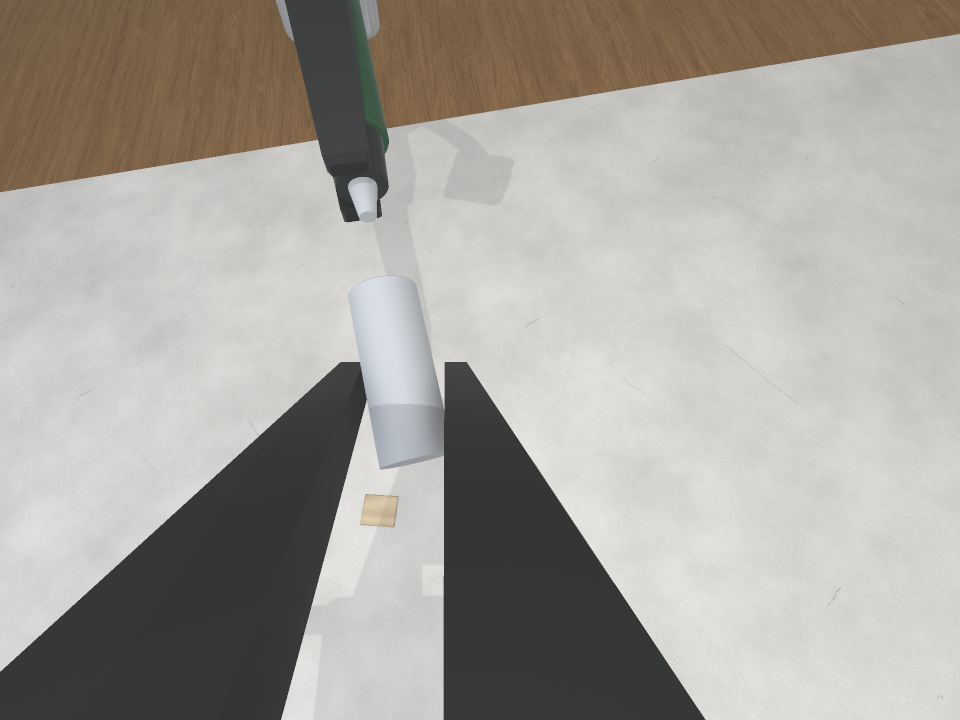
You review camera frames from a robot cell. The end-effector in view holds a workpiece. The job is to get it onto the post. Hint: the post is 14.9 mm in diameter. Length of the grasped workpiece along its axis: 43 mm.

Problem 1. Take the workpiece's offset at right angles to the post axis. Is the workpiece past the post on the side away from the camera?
Yes
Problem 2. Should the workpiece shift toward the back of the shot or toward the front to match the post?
Toward the front
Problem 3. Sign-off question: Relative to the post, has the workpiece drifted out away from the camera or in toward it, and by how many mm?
Out away from the camera, 5.8 mm
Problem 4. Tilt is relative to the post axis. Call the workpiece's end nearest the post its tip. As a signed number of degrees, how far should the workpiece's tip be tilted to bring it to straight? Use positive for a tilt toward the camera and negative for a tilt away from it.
-3°
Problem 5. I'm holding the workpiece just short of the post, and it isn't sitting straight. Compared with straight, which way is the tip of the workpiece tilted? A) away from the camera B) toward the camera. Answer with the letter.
B
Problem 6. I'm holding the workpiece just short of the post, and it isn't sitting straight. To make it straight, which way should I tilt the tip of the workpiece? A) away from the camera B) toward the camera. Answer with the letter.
A
